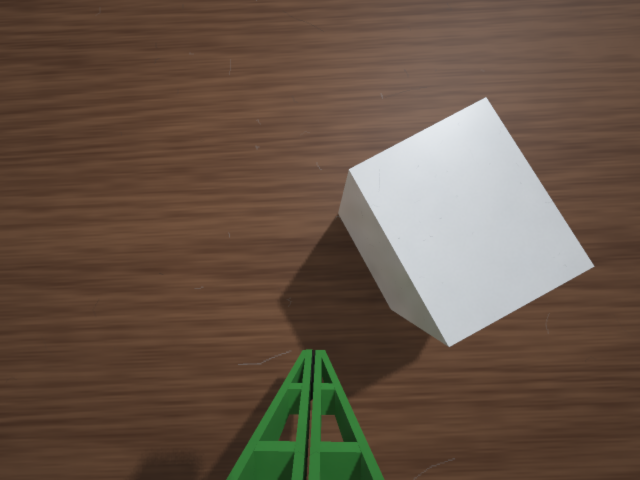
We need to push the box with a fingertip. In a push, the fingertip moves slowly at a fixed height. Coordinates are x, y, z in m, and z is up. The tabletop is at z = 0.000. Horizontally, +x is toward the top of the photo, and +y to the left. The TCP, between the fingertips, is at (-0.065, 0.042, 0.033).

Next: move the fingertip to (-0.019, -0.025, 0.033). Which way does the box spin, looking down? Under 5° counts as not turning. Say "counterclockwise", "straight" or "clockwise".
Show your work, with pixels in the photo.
The push goes from (314, 358) to (467, 251).
In the photo, it goes mostly right.
The center of mass is at (425, 231).
The push's line passes below the center of mass.
Pushing right, below the center of mass, turns it counterclockwise.
Answer: counterclockwise

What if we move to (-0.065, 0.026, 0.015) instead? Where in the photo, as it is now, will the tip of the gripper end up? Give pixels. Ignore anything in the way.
(348, 346)

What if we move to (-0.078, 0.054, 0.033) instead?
(287, 389)

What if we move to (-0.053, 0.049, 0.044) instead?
(296, 335)

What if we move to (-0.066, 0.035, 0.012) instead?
(330, 346)
